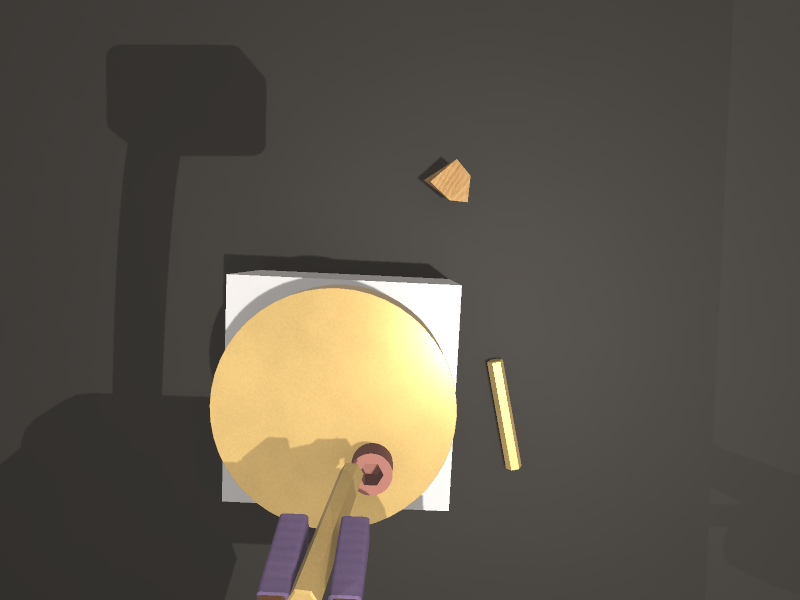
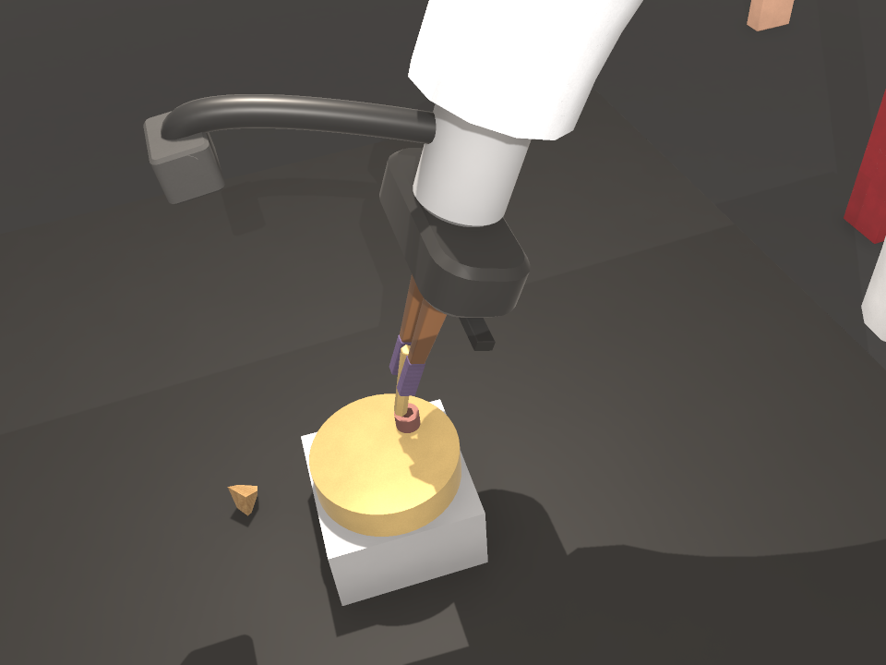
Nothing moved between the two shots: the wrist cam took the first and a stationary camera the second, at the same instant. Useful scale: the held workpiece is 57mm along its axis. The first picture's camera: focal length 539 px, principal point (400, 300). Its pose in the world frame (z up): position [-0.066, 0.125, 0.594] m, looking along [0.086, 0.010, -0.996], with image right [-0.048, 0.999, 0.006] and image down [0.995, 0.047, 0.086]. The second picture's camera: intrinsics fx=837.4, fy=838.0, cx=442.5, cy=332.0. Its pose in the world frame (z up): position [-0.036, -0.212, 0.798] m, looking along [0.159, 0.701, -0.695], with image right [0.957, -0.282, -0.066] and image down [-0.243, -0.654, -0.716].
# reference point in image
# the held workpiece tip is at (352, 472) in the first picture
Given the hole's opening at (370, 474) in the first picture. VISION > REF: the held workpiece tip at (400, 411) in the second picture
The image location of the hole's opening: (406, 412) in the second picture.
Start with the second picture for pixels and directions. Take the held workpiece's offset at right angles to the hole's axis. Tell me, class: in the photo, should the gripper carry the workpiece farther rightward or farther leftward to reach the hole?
It should carry it farther rightward.
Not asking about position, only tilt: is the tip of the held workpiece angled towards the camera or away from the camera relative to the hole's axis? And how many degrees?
Away, 5.4 degrees
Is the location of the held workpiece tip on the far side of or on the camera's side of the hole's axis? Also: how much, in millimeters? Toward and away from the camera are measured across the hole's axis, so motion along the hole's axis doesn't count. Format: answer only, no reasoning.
Camera's side, 7 mm
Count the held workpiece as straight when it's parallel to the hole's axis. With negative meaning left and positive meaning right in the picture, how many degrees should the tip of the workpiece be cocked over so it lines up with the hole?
9.5°
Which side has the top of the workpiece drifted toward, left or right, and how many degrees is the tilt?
Right, 9.5°
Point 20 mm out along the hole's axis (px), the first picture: (367, 500)
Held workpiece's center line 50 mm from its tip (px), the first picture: (310, 582)
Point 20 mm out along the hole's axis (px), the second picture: (403, 390)
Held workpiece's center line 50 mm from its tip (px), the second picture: (407, 357)
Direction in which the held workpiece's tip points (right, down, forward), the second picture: [-0.11, 0.67, 0.74]
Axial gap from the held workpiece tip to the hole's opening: 9 mm
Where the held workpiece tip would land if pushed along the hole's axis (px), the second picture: (401, 421)
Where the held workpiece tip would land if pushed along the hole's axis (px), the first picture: (354, 461)
